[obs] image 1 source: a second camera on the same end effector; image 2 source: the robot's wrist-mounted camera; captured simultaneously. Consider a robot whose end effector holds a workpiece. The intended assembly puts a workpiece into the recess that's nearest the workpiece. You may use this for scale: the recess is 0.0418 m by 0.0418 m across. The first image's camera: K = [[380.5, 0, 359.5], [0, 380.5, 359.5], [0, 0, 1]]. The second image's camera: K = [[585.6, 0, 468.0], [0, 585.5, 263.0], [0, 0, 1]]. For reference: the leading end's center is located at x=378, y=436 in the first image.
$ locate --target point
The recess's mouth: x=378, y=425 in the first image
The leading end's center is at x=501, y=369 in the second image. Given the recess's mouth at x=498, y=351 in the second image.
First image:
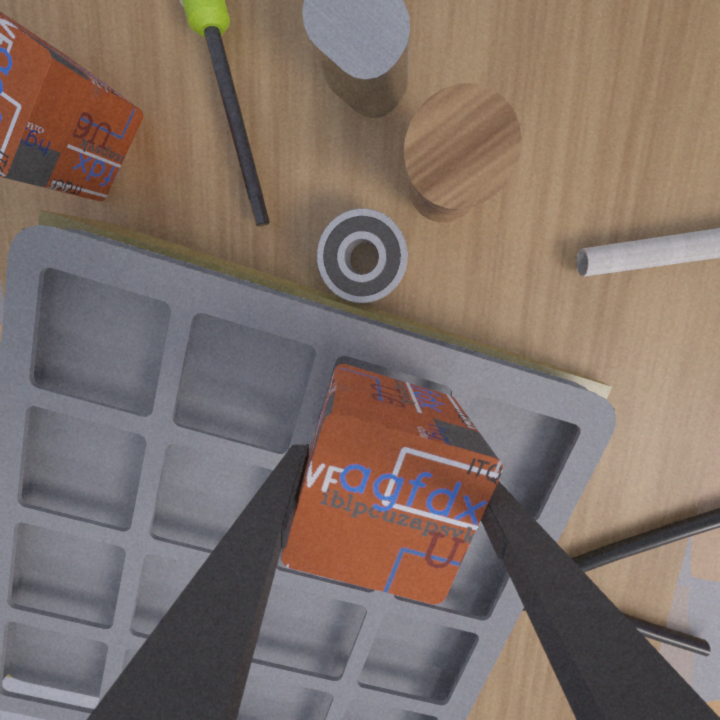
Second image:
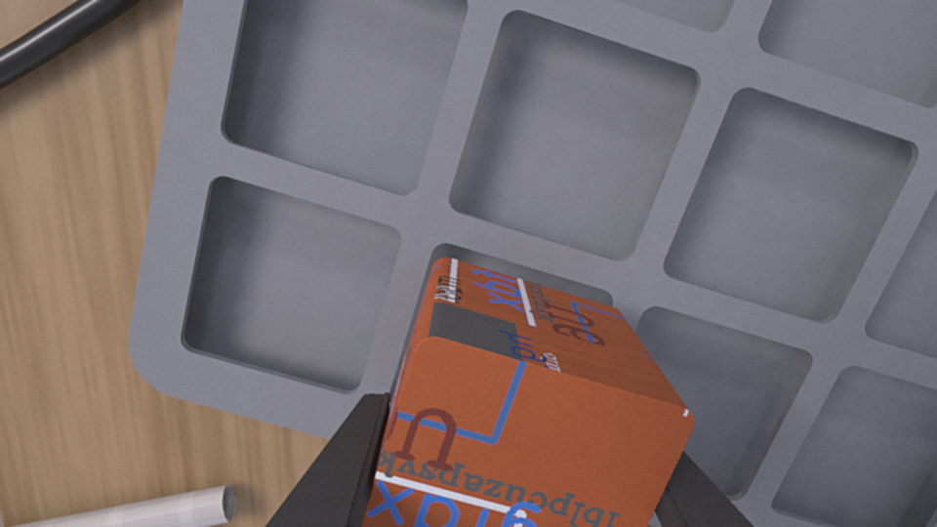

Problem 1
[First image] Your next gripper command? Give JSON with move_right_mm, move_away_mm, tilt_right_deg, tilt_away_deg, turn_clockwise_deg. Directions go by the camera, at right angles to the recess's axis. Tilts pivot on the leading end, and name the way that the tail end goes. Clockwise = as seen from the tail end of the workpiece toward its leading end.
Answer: {"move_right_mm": 0.2, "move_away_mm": 0.2, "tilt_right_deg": 0, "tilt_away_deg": 0, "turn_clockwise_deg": 0}
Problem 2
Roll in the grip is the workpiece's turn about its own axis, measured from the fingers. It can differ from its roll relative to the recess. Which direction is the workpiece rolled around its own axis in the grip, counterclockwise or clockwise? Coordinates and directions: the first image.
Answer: clockwise
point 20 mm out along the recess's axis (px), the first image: x=381, y=453
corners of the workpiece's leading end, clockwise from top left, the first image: x=337, y=361, x=458, y=397, x=416, y=504, x=302, y=473
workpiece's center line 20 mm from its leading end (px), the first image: x=382, y=468
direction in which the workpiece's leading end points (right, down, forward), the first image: [-0.01, -0.24, 0.97]
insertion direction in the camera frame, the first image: [-0.01, -0.25, 0.97]
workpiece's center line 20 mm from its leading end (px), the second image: x=507, y=419
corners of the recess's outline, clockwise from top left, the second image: x=435, y=239, x=617, y=293, x=554, y=452, x=385, y=405
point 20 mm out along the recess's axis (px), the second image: x=503, y=394
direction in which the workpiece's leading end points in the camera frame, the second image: [0.00, -0.28, 0.96]
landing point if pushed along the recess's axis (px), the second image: x=499, y=351
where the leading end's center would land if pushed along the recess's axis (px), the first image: x=377, y=425
